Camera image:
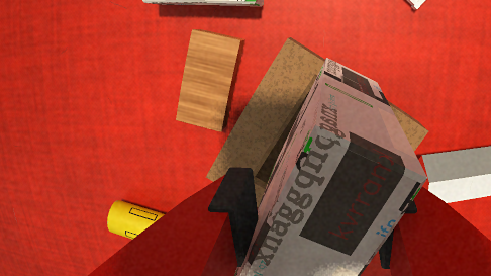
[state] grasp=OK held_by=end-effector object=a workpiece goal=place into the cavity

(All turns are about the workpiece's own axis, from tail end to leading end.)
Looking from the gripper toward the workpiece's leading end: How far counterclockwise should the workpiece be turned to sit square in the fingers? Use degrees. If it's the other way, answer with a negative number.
26.4
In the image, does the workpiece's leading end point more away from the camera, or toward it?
away
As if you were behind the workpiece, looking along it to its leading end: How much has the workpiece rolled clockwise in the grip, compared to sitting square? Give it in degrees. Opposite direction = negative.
26.4
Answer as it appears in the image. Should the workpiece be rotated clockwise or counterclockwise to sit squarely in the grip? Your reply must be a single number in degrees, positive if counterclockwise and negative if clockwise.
26.4
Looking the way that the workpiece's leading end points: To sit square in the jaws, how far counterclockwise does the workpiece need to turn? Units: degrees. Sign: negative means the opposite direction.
26.4
